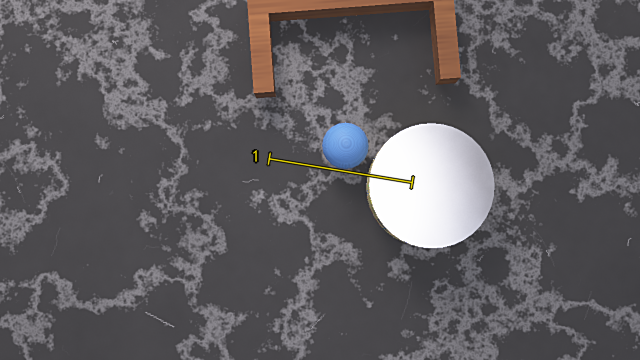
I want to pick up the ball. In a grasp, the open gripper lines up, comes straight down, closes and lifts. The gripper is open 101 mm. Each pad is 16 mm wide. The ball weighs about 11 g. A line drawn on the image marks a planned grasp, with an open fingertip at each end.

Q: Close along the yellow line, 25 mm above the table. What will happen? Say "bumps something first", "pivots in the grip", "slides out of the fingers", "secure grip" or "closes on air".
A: bumps something first
